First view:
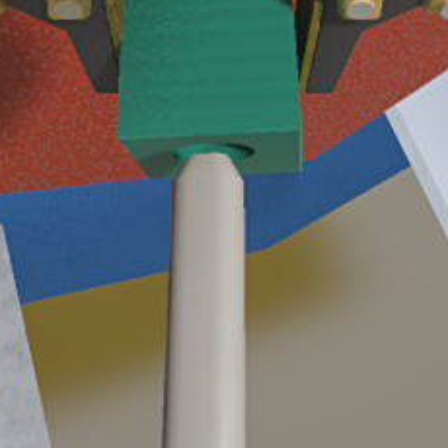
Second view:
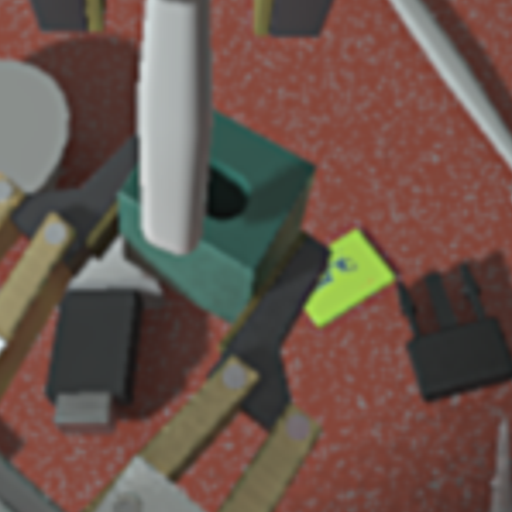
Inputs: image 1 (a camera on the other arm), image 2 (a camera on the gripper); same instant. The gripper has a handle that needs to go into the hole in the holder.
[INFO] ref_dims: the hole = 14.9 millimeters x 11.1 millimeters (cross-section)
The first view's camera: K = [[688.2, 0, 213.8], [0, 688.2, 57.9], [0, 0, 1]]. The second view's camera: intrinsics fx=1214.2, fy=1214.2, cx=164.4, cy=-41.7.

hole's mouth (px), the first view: (213, 153)
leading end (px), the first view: (208, 158)
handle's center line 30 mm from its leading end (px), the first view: (204, 369)
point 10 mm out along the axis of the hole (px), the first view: (214, 209)
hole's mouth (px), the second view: (213, 189)
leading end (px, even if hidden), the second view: (172, 238)
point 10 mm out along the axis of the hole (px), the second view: (215, 169)
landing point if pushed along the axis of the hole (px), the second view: (172, 247)
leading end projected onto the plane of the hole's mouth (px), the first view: (207, 126)
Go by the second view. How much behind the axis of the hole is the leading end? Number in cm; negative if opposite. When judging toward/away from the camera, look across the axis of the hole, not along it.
-1.23
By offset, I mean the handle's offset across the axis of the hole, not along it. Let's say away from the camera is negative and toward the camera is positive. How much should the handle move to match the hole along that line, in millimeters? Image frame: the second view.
-12.3 mm
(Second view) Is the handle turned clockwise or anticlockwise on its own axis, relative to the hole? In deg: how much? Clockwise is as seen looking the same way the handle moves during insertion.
anticlockwise, 10°
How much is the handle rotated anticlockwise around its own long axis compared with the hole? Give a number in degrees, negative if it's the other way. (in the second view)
+10
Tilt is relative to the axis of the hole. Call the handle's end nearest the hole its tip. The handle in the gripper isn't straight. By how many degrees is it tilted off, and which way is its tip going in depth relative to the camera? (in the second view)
2°, tip away from the camera
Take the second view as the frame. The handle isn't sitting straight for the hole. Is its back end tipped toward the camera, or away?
Toward
